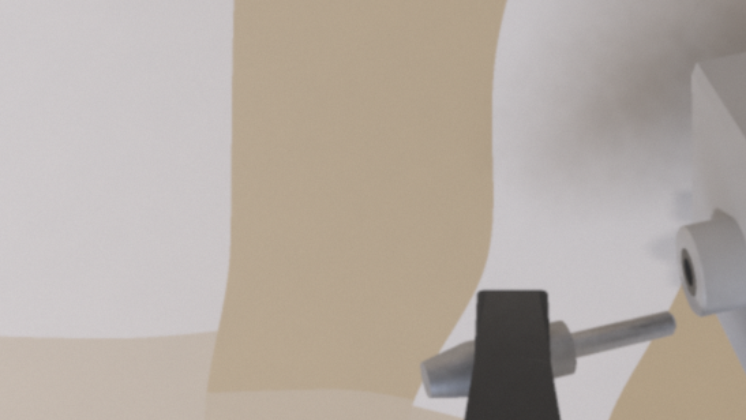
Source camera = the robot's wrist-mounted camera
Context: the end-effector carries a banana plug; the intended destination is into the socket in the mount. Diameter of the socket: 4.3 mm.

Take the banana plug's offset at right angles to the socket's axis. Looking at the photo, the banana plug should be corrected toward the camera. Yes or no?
Yes
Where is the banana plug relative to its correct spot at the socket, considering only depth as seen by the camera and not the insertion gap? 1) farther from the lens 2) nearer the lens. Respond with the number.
1
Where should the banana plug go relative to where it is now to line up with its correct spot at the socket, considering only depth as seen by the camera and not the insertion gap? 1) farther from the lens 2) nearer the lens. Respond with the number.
2
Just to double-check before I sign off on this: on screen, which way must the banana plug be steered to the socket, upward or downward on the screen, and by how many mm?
Upward, 6.9 mm
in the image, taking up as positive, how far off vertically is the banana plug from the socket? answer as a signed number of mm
-6.9 mm
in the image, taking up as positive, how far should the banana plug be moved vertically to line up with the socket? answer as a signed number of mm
+6.9 mm
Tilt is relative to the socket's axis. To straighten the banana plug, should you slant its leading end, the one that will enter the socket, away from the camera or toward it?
toward
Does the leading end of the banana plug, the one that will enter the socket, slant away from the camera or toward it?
away
